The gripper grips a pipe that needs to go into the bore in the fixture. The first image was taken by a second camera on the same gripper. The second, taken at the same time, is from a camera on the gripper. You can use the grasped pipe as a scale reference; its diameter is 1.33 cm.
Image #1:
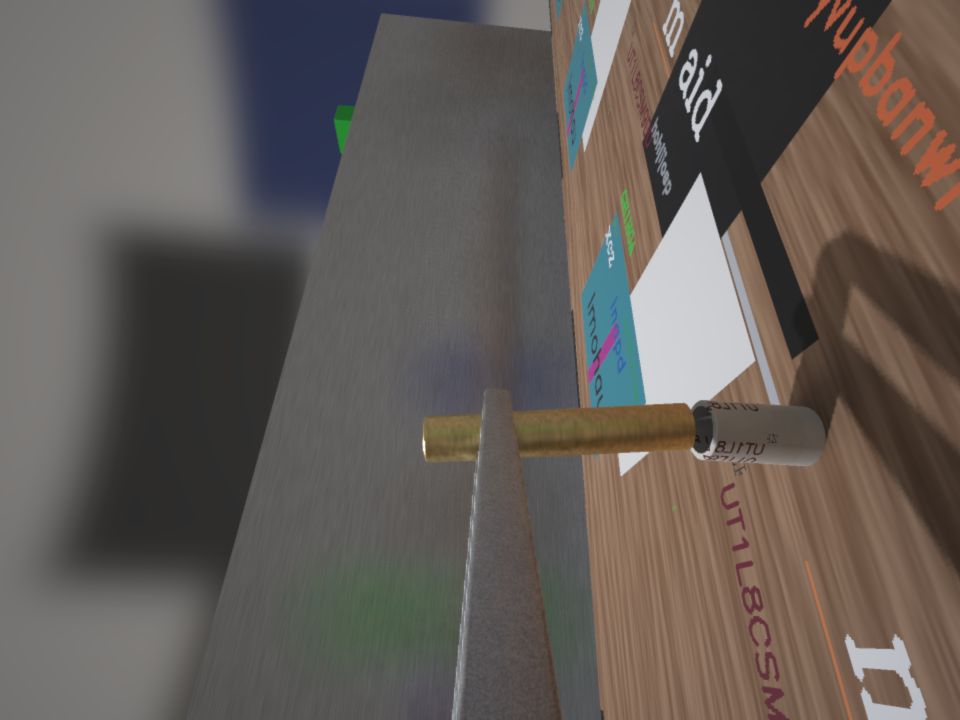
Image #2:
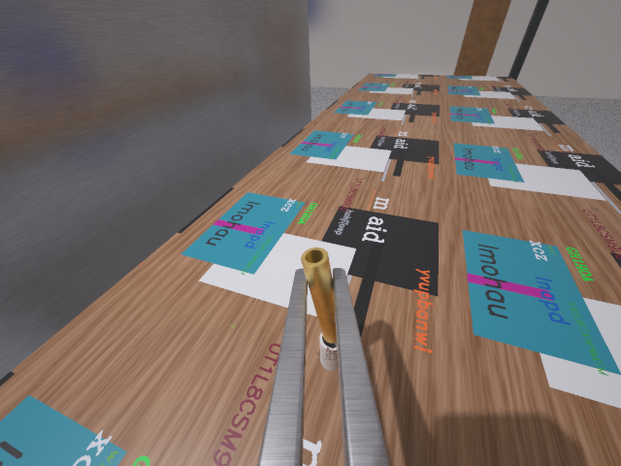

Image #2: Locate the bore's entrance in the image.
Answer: [332, 338]
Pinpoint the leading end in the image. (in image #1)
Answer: [685, 426]
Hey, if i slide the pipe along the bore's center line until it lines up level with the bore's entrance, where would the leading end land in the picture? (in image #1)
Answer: [699, 427]
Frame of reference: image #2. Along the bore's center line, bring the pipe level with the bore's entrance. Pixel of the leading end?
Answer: [332, 336]
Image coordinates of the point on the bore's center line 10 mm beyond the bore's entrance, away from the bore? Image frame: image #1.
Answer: [665, 427]
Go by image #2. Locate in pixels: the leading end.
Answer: [332, 333]
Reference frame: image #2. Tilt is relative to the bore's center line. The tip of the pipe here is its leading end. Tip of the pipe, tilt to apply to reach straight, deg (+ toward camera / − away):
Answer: 2°
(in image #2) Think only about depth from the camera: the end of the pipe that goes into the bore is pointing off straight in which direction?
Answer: Away from the camera
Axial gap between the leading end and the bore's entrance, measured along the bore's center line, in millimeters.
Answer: 4 mm
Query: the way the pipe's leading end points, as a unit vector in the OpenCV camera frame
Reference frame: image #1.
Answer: [1.00, -0.05, -0.02]
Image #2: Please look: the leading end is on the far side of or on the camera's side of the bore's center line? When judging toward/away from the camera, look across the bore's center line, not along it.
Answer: far side
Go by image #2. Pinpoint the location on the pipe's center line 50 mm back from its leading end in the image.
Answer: [321, 287]
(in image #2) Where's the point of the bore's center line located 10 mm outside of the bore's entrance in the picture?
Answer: [332, 330]
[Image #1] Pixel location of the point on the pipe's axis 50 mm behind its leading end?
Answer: [509, 434]
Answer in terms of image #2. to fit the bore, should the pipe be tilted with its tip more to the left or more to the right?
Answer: left
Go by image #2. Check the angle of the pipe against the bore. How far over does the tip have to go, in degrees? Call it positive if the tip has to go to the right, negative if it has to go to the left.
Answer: -8°
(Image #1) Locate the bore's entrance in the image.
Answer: [700, 429]
